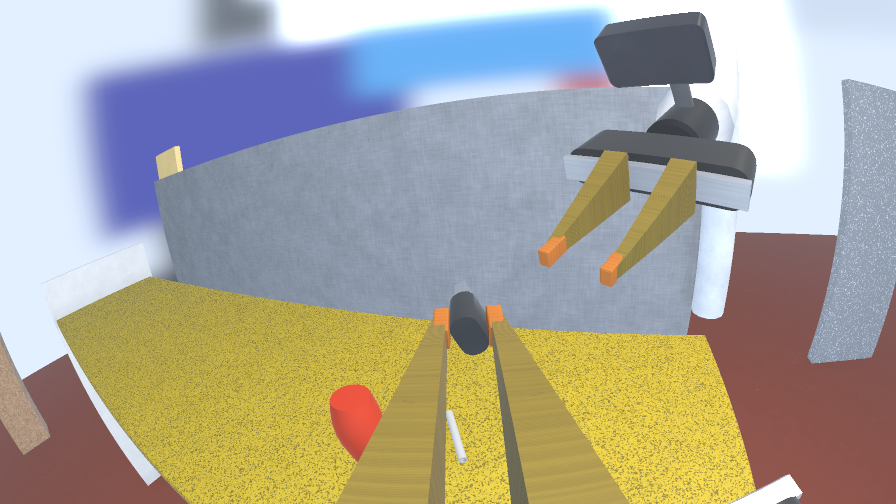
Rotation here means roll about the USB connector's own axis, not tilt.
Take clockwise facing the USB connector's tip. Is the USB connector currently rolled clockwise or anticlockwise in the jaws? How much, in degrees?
26° clockwise
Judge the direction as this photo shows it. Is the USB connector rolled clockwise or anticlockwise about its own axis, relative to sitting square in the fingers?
Anticlockwise
